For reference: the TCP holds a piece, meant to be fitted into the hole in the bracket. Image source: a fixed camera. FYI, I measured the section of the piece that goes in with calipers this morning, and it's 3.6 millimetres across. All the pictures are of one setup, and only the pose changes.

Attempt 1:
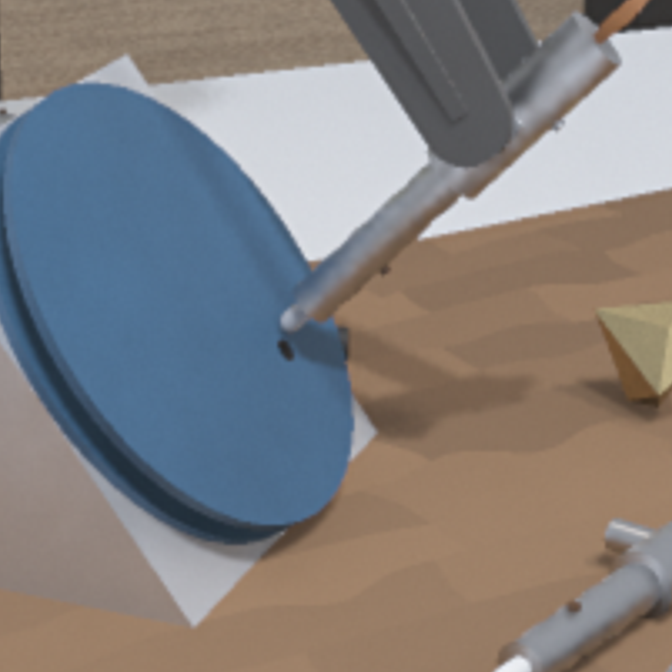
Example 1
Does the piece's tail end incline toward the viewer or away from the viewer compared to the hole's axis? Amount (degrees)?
Away, 8°

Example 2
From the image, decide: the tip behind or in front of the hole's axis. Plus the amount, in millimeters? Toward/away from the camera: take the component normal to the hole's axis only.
Behind, 2 mm

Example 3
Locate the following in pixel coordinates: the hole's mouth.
(285,350)

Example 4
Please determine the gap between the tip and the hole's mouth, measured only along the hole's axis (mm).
1 mm

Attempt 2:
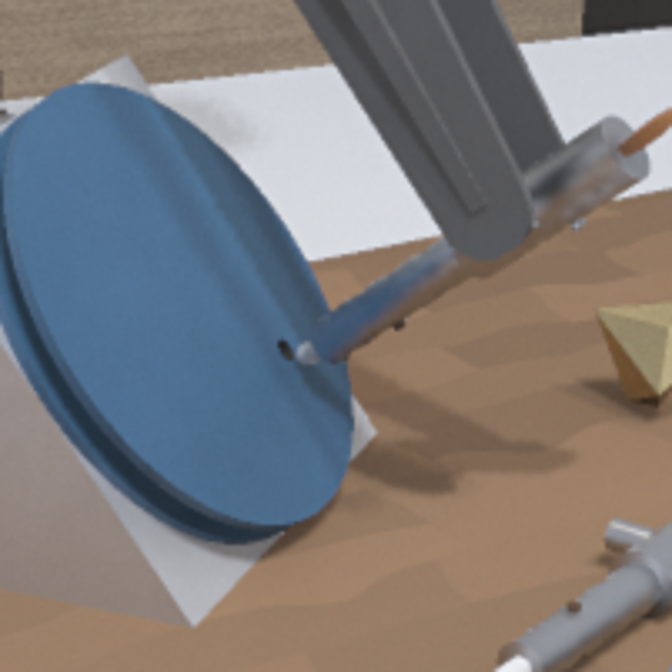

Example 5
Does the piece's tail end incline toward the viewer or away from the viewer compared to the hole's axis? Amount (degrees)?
Toward, 5°

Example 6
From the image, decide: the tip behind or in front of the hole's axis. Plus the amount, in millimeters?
Behind, 1 mm

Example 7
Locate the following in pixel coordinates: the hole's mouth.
(285,350)

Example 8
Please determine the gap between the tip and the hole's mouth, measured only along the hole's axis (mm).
2 mm

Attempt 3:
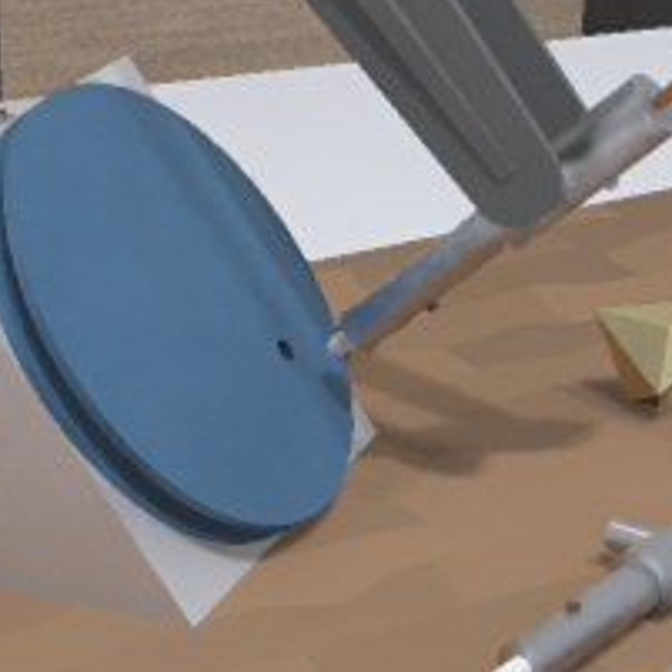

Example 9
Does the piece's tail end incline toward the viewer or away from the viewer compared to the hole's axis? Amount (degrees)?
Toward, 1°

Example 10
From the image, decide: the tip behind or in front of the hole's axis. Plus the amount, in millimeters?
Behind, 3 mm

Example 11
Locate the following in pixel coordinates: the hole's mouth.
(285,350)

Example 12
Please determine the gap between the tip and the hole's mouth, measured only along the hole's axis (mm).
6 mm

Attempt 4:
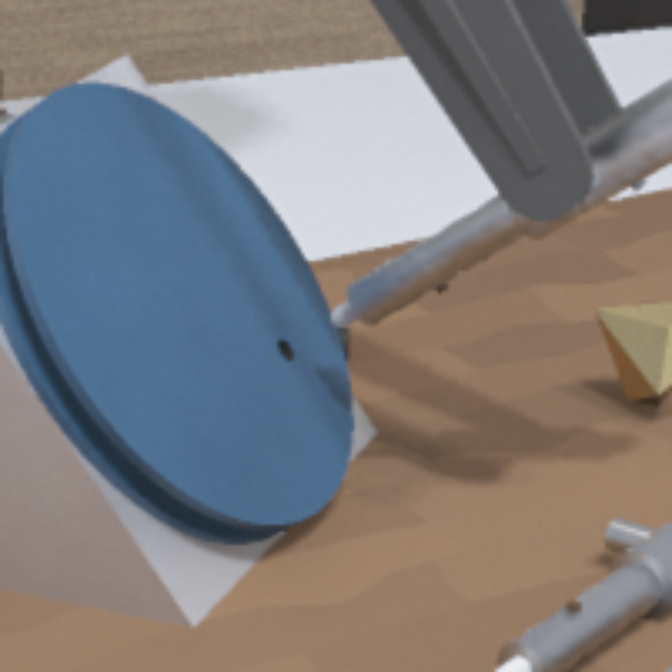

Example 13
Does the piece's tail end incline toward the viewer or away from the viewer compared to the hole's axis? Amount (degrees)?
0°

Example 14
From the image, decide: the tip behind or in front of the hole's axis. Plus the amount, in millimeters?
0 mm

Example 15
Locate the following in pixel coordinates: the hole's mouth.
(285,350)

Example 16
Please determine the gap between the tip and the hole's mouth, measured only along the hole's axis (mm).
11 mm

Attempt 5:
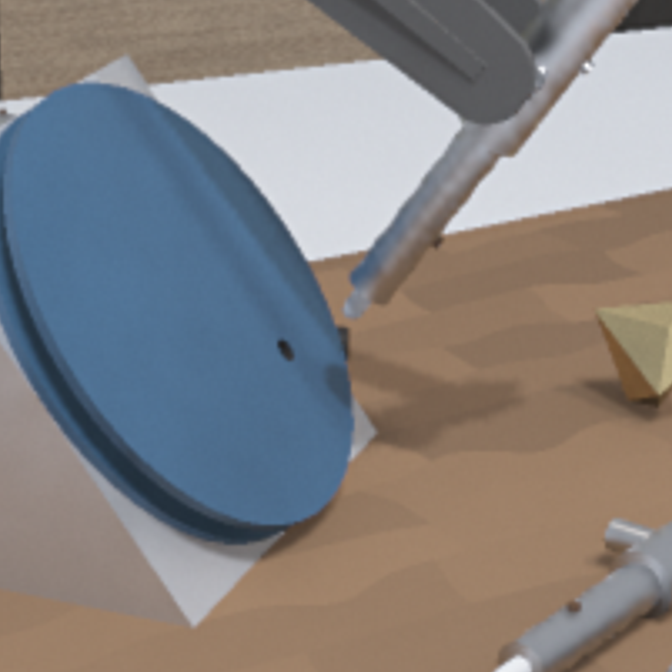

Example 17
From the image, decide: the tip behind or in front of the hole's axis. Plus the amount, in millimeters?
In front, 1 mm

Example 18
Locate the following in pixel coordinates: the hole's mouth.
(285,350)

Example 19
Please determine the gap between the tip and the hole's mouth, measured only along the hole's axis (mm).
15 mm

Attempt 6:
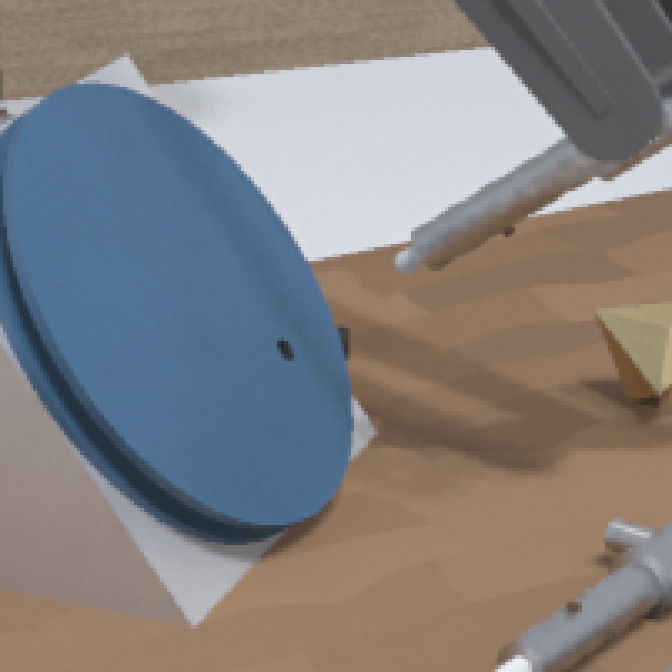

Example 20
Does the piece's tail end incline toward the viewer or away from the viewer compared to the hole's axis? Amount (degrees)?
0°

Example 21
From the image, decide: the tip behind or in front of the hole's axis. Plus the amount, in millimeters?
Behind, 2 mm

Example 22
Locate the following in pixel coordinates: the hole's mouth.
(285,350)

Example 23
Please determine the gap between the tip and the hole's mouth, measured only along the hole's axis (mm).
26 mm
